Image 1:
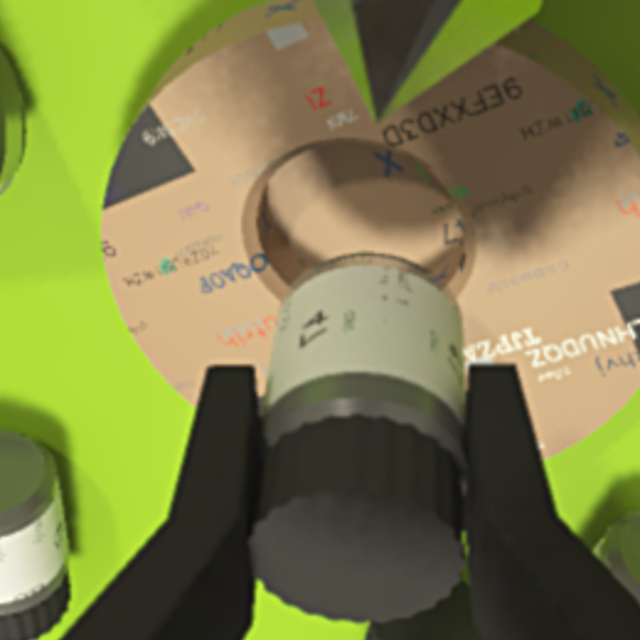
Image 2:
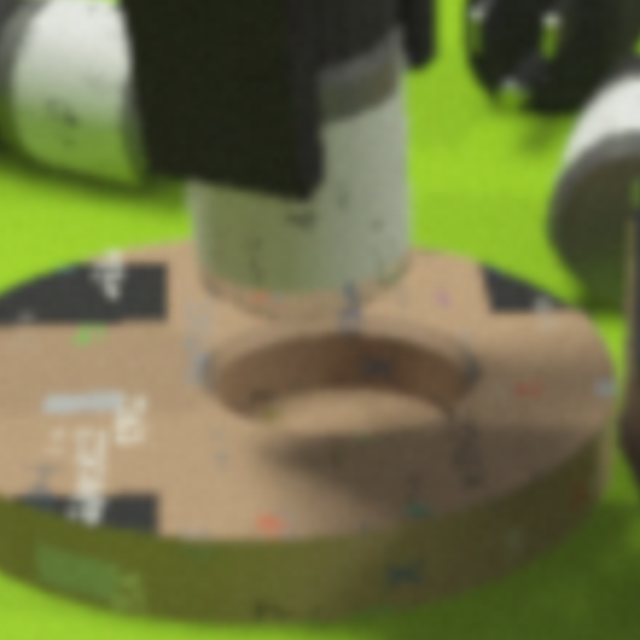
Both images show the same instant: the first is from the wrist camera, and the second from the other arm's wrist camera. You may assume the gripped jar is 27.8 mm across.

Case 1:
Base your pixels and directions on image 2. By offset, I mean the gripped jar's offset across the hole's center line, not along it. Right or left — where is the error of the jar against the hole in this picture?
Left

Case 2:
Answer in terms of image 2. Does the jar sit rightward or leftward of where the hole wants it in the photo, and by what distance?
Leftward, 5 mm

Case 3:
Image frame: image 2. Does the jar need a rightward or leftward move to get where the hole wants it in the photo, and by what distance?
Rightward, 5 mm

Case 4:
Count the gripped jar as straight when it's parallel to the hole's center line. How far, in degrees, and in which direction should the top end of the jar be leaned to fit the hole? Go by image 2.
3° to the right

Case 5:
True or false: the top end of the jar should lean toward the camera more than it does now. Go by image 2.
False

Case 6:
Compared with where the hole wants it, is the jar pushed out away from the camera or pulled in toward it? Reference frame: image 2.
Pulled in

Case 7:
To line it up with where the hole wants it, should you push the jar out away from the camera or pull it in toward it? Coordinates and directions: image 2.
Push out
